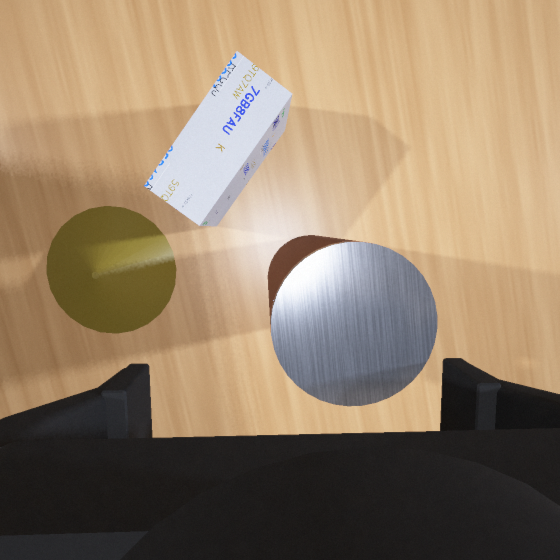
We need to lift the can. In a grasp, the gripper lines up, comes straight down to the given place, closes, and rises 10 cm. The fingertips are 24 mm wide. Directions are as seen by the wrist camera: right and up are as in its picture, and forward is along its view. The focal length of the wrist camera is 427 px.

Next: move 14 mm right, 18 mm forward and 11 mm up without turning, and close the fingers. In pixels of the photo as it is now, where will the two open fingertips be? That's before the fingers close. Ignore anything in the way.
[204, 360] and [459, 356]

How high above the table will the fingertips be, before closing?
116 mm

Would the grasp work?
Yes

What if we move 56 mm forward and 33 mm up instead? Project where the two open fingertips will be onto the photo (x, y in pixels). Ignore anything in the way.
[189, 293] and [394, 290]

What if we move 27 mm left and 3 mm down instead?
[66, 414] and [358, 407]
